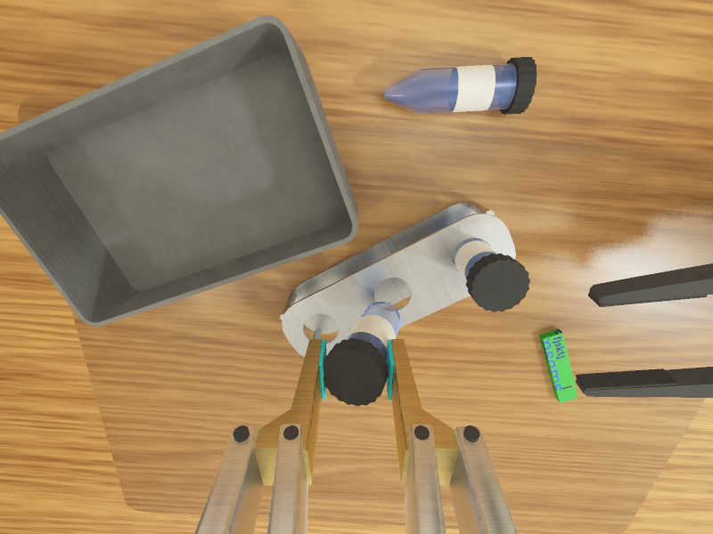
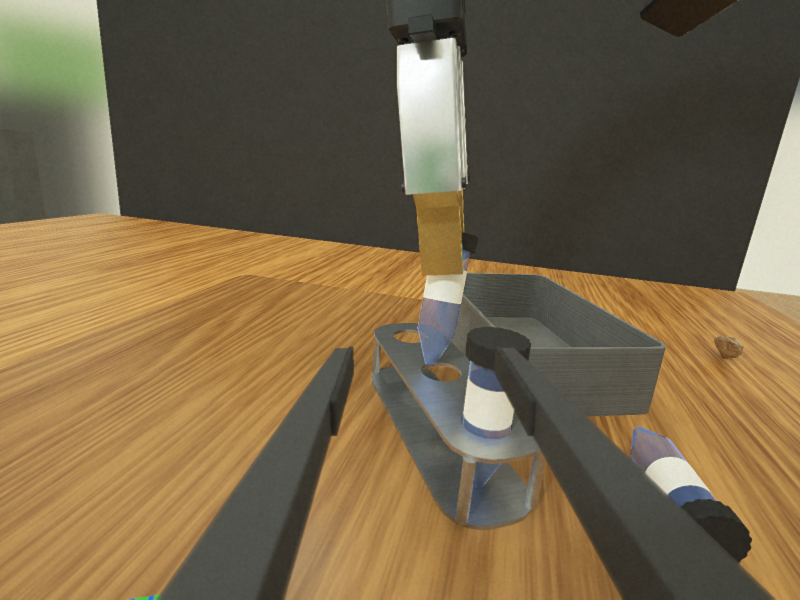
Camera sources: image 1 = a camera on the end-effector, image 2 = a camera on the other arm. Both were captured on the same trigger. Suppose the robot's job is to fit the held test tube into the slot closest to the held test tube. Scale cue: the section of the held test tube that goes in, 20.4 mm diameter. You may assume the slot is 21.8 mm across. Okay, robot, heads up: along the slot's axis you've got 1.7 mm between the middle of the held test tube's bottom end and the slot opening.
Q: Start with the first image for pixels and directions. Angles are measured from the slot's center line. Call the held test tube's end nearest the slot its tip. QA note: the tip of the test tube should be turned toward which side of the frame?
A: Left
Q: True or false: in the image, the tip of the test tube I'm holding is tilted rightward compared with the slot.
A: True
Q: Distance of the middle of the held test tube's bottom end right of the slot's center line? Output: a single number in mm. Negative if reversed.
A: -4
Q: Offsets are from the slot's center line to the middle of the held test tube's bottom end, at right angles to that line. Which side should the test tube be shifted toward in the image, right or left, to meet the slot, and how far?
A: Right, 4 mm
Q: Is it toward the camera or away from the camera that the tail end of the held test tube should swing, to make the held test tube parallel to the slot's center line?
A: Away
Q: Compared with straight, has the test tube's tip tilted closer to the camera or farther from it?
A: Farther from the camera.
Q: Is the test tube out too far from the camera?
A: Yes
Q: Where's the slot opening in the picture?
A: (392, 294)
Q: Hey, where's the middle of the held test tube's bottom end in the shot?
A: (388, 306)
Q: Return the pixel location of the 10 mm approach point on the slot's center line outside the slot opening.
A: (394, 302)
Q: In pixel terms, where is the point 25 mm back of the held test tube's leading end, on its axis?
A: (379, 325)
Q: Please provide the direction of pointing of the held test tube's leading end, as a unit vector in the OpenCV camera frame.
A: [0.29, -0.30, 0.91]
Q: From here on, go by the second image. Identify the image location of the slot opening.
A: (441, 371)
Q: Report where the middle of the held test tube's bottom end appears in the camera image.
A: (429, 364)
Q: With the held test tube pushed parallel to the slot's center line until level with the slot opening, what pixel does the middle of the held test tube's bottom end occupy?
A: (429, 367)
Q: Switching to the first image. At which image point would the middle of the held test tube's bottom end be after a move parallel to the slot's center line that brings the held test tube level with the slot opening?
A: (388, 304)
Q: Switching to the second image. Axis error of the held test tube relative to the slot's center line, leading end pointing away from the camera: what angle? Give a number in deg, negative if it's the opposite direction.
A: -16
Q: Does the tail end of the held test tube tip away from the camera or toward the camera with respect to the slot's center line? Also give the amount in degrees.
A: 16° away
